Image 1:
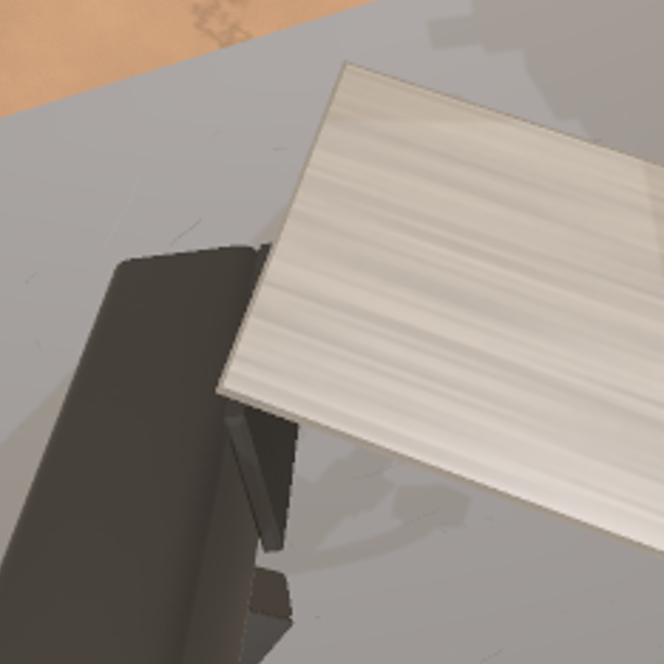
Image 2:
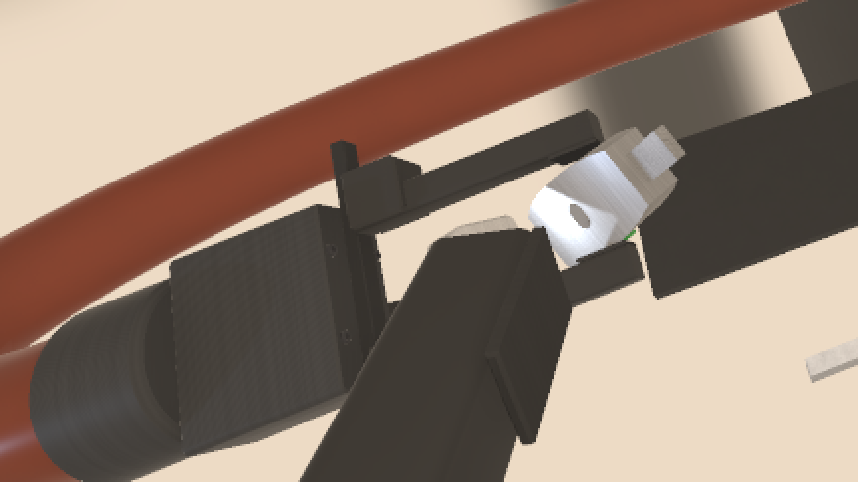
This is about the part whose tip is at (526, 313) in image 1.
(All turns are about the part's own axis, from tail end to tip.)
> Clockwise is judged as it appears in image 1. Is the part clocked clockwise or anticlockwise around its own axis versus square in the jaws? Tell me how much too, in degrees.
clockwise, 26°

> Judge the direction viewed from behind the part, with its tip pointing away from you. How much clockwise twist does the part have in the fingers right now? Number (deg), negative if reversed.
26

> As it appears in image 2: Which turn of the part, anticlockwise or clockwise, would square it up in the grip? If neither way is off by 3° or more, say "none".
clockwise
